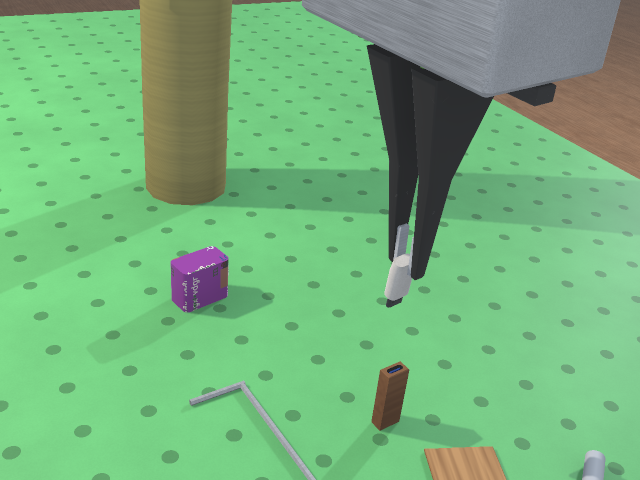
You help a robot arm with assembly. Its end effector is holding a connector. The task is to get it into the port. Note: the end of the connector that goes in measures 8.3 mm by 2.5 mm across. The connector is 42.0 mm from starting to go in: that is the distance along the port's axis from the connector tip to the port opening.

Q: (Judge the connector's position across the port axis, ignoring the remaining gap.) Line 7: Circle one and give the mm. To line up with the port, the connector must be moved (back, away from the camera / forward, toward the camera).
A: Back, away from the camera, 6.0 mm
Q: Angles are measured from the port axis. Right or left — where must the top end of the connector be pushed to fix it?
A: It must be pushed to the left.
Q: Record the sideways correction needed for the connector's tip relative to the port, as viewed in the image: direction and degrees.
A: Right, 3.0°
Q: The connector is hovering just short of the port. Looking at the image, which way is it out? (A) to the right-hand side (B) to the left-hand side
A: B
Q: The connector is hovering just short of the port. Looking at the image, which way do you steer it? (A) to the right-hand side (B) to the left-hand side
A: A
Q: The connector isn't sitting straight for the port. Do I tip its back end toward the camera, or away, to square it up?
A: Away
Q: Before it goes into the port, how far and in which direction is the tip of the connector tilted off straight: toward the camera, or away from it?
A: 12.0° away from the camera
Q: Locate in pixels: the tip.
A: [393, 303]
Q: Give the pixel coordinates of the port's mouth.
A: [394, 369]
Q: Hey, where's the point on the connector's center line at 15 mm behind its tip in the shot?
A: [399, 280]
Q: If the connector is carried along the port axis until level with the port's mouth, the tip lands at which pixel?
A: [381, 375]
